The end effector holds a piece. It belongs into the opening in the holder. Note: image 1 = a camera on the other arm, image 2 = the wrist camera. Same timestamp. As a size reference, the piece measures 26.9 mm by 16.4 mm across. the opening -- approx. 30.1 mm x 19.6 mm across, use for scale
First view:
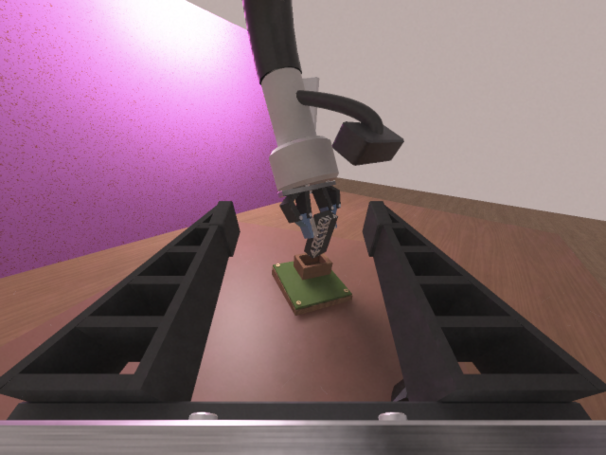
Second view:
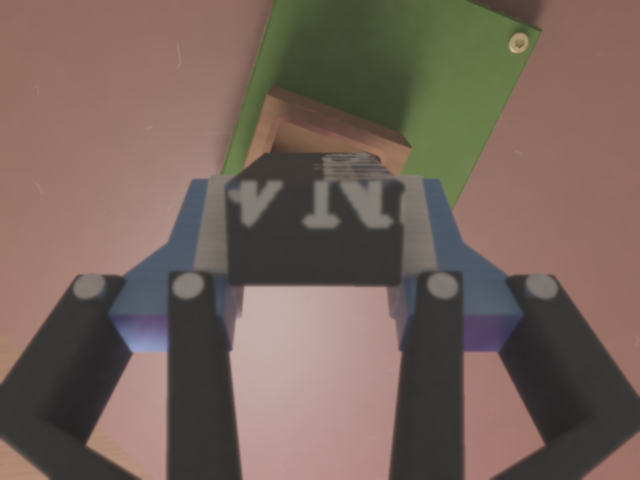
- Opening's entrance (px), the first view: [313, 258]
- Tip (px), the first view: [315, 251]
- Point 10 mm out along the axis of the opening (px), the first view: [314, 252]
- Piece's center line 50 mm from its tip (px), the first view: [325, 219]
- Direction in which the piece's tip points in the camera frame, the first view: [-0.21, 0.82, 0.54]
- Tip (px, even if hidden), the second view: [316, 184]
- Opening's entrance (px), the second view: [320, 173]
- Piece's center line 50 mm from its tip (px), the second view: [315, 228]
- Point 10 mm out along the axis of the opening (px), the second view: [321, 184]
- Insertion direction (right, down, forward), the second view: [0.00, -0.38, 0.92]
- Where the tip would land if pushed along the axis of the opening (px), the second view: [316, 173]
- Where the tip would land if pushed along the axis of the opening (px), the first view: [314, 258]
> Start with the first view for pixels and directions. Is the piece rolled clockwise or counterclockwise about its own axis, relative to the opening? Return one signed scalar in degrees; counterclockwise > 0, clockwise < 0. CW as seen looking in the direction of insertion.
20.2
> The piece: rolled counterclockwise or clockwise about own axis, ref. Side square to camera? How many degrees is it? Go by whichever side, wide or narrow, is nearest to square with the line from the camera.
Clockwise, 33.5°
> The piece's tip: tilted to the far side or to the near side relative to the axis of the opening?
Far side
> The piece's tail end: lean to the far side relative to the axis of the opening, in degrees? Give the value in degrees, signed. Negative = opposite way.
-5.7
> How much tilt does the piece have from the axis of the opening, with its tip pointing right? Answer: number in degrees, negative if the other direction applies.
-7.5
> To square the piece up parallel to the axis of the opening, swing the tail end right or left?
Left
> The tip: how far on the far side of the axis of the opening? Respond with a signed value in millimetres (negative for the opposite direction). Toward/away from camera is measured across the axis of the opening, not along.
1
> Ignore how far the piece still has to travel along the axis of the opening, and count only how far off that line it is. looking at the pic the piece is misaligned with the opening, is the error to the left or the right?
to the right
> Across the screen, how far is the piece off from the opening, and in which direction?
1 mm to the right
